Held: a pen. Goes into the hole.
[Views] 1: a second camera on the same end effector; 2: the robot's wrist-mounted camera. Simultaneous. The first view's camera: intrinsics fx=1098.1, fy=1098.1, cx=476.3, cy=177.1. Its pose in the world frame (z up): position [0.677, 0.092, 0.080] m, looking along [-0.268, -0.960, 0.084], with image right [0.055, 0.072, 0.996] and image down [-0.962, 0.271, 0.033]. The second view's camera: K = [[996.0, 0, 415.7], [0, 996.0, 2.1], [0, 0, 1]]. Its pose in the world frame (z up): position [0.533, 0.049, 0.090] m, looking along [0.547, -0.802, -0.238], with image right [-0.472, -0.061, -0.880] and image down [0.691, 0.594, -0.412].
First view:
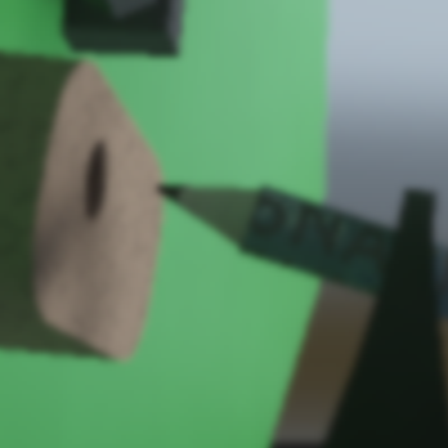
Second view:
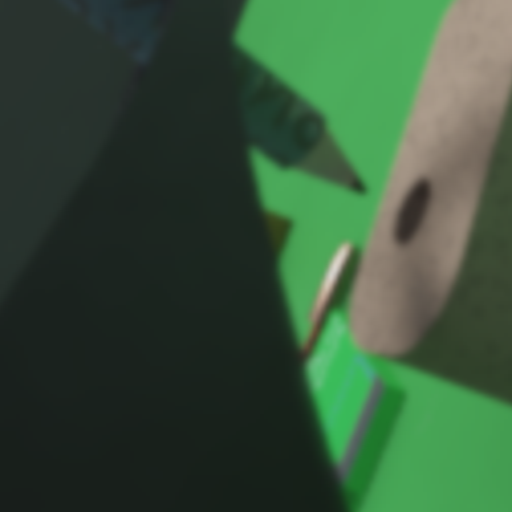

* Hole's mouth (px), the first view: (97,180)
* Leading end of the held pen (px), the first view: (156,187)
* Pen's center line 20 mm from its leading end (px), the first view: (301,234)
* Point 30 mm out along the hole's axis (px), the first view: (325,203)
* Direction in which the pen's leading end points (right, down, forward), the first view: [-0.92, -0.32, -0.20]
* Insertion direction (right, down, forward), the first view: [-0.99, -0.10, -0.06]
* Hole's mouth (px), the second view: (410,211)
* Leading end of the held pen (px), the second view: (365,192)
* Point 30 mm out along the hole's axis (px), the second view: (226,131)
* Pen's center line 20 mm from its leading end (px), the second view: (264,110)
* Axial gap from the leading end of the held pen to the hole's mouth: 7.8 mm
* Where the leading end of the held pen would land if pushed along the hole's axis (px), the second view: (411,211)
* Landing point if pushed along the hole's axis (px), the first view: (96,181)
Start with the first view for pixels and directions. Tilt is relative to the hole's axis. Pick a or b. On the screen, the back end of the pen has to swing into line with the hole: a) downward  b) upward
b
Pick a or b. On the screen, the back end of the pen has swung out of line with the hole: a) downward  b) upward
a
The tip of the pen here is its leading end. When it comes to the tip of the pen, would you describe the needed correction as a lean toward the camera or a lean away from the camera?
Away
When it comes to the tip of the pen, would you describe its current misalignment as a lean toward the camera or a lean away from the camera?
Toward
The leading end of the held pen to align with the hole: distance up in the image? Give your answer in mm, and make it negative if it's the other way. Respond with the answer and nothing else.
0.1
